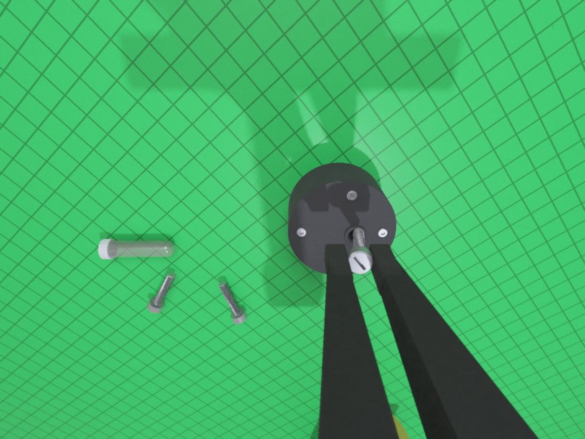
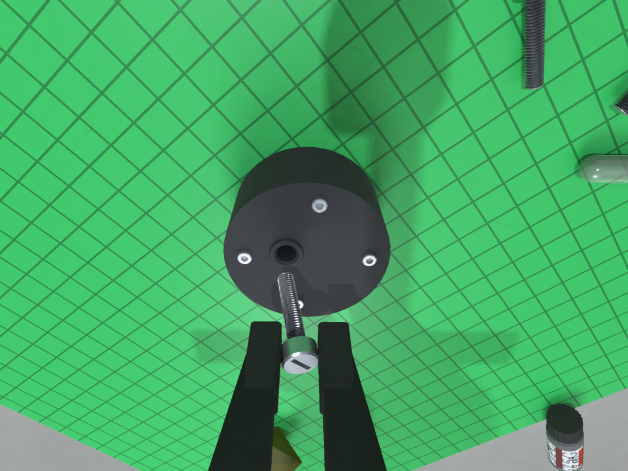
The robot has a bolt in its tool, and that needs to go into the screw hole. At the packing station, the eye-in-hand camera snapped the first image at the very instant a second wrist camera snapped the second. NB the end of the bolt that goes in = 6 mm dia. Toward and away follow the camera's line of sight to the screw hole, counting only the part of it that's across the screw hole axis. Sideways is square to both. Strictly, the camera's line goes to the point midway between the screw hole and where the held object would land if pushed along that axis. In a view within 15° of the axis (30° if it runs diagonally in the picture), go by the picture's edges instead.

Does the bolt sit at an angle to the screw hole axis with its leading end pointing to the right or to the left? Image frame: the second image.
left
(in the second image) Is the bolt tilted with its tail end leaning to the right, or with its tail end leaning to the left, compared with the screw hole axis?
right
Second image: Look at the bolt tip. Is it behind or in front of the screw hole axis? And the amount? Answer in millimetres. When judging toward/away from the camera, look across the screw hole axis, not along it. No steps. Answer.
behind, 5.5 mm
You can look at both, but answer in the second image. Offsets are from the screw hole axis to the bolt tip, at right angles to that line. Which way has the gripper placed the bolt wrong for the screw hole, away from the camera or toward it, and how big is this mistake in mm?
Away from the camera, 5.5 mm.
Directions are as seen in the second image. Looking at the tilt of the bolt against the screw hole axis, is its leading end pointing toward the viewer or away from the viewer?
toward
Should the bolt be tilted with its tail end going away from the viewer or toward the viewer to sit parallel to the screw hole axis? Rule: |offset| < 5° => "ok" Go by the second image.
toward
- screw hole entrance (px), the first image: (355,236)
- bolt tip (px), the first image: (358,233)
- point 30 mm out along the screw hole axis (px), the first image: (365,267)
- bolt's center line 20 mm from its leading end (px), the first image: (359,248)
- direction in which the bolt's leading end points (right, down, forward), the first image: [0.17, -0.34, 0.92]
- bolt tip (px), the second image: (285,277)
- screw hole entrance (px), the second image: (286,255)
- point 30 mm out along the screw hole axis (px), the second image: (282,314)
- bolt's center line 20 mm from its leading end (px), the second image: (293,322)
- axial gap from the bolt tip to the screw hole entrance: 6.1 mm
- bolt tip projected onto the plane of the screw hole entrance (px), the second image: (286,266)
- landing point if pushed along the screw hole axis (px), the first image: (356,227)
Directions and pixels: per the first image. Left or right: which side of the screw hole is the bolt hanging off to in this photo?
right
